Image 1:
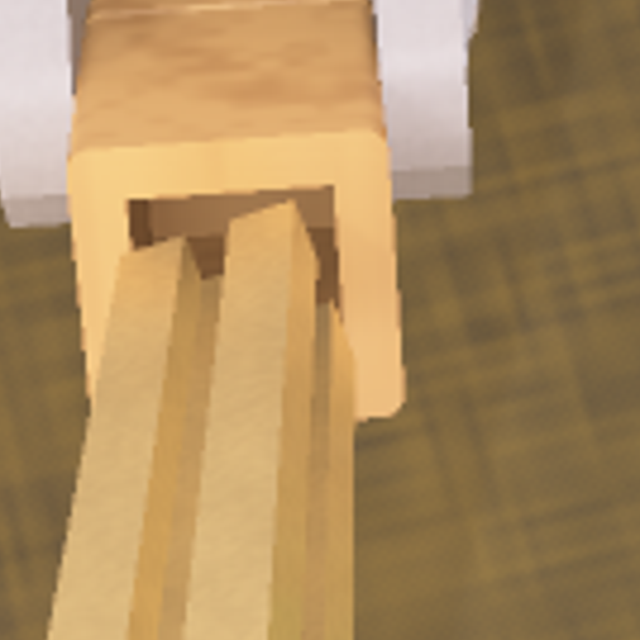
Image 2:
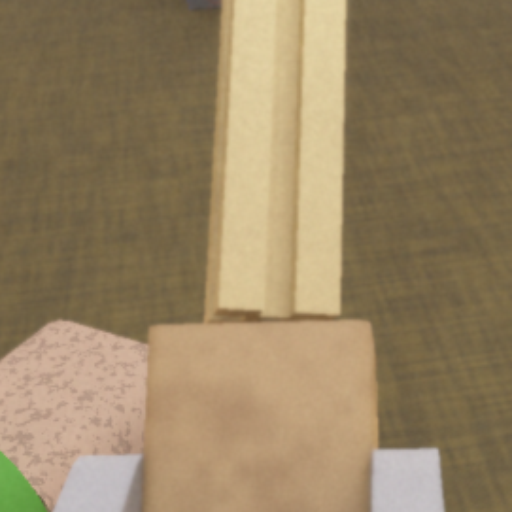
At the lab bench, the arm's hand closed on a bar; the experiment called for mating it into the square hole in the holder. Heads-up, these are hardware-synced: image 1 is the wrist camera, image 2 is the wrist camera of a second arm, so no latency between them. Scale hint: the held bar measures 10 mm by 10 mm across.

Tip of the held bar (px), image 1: [238, 307]
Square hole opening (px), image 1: [237, 286]
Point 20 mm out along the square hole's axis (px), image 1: [238, 454]
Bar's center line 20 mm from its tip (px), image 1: [222, 467]
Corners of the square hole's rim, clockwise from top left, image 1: [126, 199], [333, 185], [346, 370], [144, 384]
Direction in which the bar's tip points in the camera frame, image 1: [0.03, -0.37, 0.93]
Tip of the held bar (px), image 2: [269, 320]
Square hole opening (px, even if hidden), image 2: [269, 343]
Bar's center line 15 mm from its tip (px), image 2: [276, 150]
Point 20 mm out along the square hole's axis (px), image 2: [270, 118]
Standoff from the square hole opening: 2.0 mm
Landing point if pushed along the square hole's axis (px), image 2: [269, 344]
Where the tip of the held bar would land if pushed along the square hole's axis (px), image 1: [238, 292]

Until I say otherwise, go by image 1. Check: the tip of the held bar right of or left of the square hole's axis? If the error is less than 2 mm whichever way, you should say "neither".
neither

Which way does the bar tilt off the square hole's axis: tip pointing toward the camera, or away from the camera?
Away

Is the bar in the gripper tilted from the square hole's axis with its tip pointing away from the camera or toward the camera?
Away

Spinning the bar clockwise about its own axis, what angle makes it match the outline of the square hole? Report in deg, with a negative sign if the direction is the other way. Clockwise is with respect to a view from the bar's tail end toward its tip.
16

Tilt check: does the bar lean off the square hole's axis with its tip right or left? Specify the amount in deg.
2° right

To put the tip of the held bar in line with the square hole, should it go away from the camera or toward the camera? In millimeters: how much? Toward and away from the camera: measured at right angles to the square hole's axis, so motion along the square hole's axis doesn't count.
0.4 mm toward

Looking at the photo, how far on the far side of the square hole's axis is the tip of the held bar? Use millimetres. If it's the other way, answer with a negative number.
0.4
